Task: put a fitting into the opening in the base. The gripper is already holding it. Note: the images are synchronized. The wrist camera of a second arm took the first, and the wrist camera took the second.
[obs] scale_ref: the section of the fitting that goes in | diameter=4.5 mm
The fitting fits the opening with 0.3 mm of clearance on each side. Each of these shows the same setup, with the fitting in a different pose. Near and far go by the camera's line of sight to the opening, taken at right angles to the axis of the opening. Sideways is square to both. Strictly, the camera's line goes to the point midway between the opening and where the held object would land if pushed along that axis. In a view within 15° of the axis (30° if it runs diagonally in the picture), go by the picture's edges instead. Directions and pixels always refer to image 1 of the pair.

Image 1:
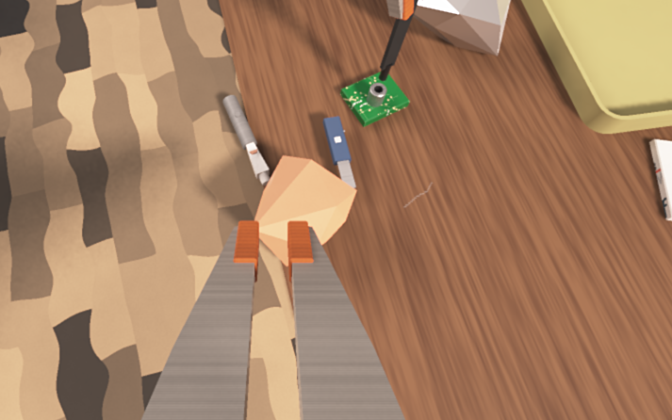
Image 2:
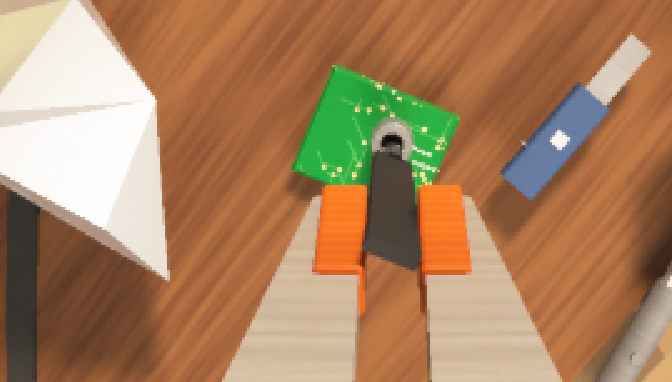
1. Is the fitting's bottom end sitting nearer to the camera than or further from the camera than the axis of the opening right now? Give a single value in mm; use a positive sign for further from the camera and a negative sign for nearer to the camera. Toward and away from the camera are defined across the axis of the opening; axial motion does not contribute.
0.0

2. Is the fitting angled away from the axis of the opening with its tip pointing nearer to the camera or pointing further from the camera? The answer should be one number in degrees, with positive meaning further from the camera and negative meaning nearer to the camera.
0
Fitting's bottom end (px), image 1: [382, 78]
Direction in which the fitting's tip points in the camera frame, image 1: [0.00, 0.42, 0.91]
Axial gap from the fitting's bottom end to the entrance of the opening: 10.3 mm

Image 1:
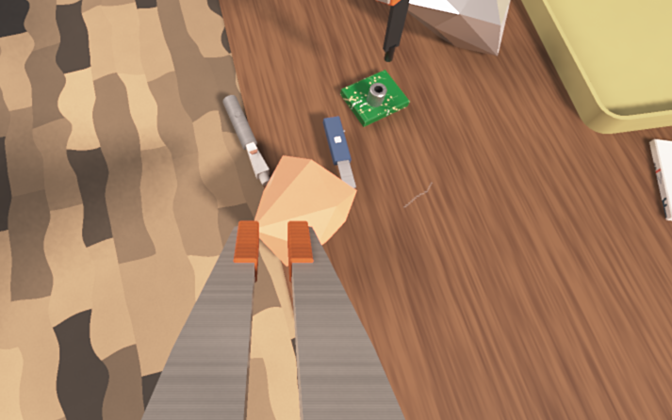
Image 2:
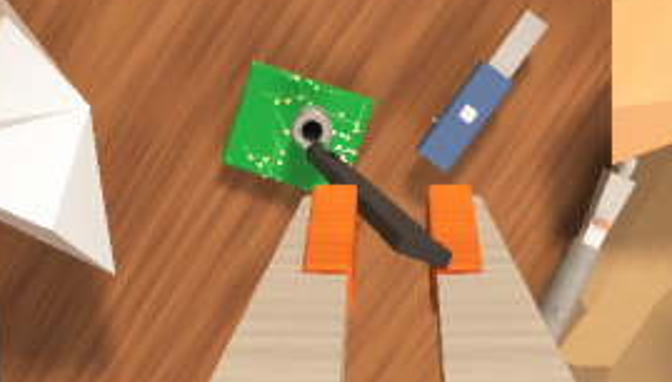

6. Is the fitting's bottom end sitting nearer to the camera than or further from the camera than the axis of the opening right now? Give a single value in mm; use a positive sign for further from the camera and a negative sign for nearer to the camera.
-0.9

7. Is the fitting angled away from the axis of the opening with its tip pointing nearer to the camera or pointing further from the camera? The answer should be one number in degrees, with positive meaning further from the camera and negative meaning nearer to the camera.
9
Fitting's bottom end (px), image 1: [388, 58]
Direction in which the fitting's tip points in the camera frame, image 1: [0.12, 0.30, 0.94]
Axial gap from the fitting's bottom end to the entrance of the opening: 27.2 mm

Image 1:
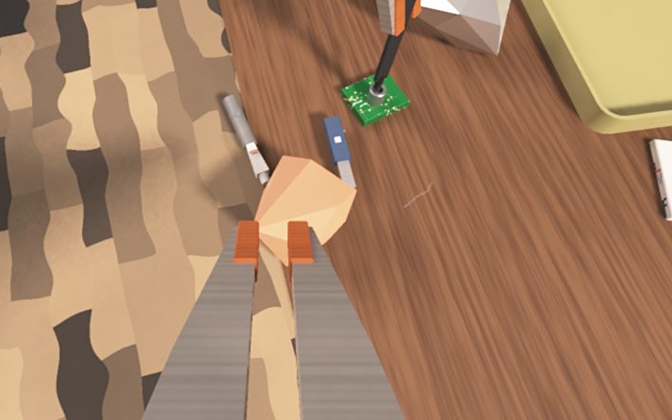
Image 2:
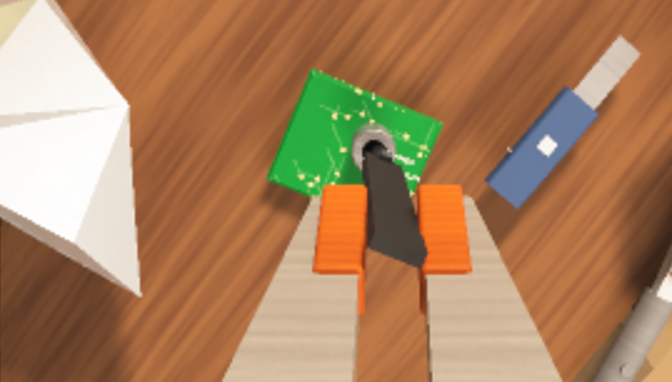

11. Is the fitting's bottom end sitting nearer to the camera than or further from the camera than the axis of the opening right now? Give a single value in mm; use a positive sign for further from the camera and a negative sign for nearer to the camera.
-0.9

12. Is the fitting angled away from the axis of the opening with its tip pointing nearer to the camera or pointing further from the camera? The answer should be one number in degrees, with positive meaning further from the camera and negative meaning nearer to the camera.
-1
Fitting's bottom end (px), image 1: [376, 89]
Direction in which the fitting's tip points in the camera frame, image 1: [-0.01, 0.43, 0.90]
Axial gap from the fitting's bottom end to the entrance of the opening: 0.2 mm

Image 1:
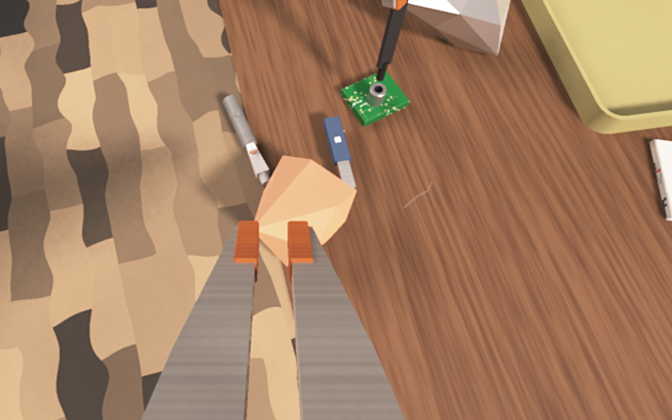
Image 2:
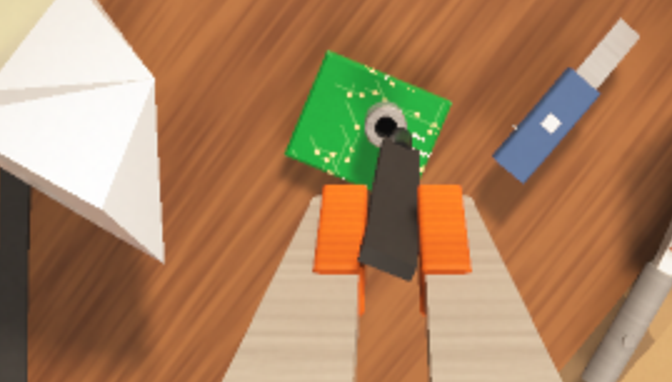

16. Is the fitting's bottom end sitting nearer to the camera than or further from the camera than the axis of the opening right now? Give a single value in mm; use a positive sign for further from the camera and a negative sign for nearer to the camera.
-2.5

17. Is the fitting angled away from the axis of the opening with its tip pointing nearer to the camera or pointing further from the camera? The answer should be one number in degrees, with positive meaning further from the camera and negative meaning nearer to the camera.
-5
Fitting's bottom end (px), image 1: [379, 78]
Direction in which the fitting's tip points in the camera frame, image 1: [0.02, 0.51, 0.86]
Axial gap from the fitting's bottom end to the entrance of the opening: 12.6 mm

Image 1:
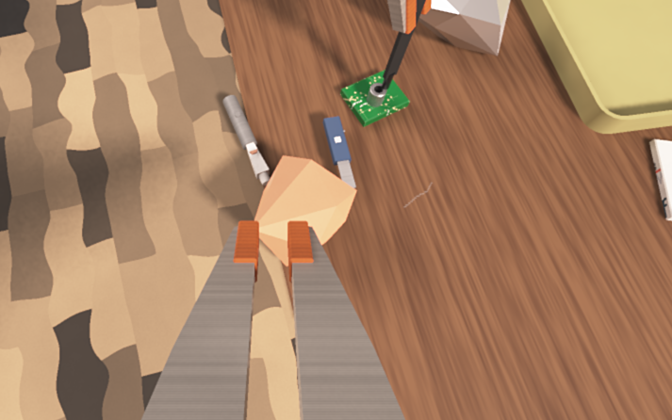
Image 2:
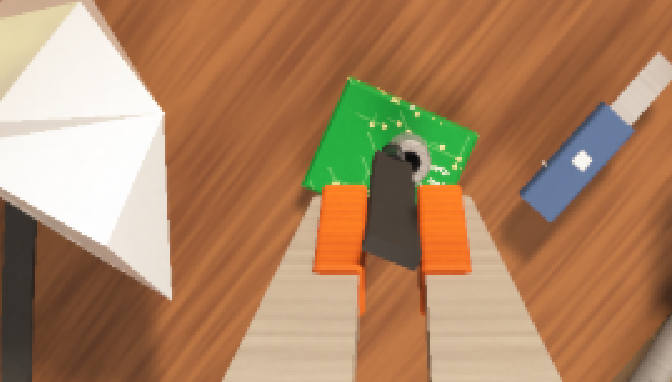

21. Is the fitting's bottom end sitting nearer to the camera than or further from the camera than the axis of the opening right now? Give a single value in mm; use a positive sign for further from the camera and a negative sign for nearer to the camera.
2.7

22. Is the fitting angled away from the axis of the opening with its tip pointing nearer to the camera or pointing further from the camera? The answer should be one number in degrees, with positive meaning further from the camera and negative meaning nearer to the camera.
0
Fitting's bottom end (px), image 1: [385, 86]
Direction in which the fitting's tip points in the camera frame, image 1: [0.00, 0.42, 0.91]
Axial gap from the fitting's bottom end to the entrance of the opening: 0.6 mm

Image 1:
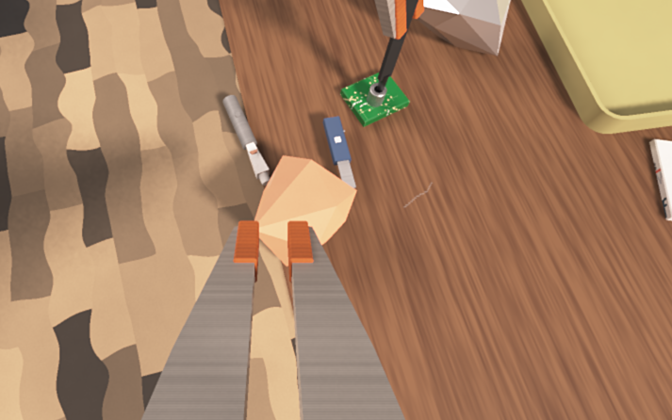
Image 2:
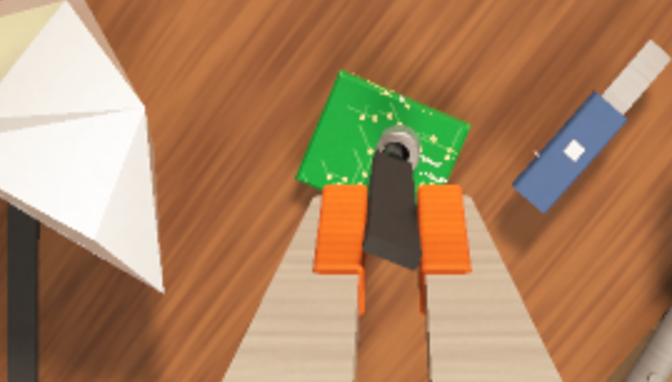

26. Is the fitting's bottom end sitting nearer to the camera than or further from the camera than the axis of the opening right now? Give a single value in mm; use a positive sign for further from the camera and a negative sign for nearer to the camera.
0.8

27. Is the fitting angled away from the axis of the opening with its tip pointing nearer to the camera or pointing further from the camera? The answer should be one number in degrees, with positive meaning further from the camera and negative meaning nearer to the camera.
3
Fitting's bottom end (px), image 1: [380, 87]
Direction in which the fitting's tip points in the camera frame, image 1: [0.03, 0.39, 0.92]
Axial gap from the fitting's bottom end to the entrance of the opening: 0.8 mm
